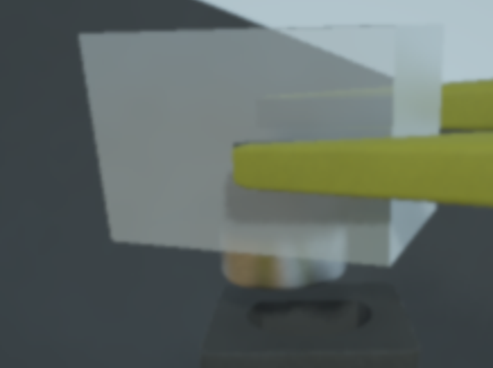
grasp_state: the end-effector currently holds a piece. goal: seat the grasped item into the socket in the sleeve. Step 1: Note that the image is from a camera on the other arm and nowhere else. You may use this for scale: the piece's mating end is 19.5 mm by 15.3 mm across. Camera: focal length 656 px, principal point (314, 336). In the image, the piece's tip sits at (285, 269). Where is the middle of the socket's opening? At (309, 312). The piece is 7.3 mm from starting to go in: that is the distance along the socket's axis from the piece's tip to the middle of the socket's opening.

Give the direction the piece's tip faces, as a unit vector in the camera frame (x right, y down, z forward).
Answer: [0.03, 0.91, 0.42]
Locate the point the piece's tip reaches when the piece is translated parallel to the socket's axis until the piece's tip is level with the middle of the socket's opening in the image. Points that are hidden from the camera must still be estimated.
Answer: (286, 313)
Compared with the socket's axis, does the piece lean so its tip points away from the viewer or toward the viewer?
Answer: away
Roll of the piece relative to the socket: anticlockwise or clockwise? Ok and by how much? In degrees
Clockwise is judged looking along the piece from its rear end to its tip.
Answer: 21 deg clockwise
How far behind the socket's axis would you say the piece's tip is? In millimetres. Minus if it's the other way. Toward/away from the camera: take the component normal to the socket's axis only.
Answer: -0.1
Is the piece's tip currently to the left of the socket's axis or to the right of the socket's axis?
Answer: left
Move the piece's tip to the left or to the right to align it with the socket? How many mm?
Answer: 3.7 mm right
